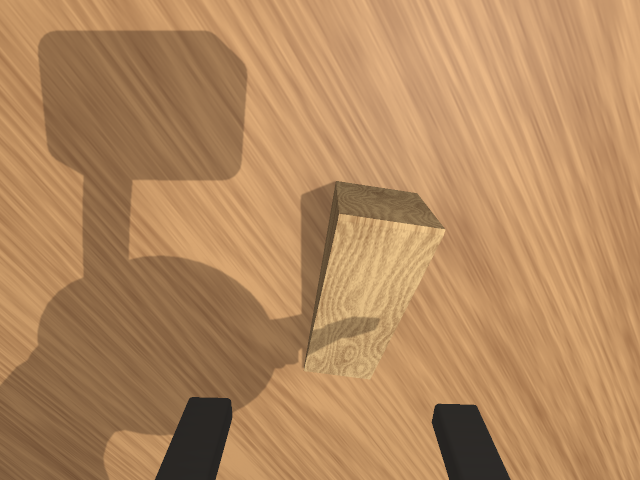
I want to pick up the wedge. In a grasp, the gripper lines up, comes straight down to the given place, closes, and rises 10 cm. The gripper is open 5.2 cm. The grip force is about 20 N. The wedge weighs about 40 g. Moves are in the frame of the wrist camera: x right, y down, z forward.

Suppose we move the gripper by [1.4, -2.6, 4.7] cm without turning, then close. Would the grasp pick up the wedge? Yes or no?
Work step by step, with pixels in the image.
Open fingertips: [297, 285] and [433, 289]
Their height above the table: 2.0 cm
Way in: clear.
The fingers overlap it by 0.8 cm from their tips.
Width at the pads: 3.3 cm
Once gripped, the pads press on it about 5° from head-on.
Weight: about 40 g
Center of mass: [363, 277], 0.1 cm horizontally from the middle of where it's gripped
The pads can hold that.
Answer: Yes

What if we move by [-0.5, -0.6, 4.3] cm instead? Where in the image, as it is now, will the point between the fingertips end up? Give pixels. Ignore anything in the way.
[315, 342]

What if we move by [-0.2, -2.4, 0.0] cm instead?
[322, 318]
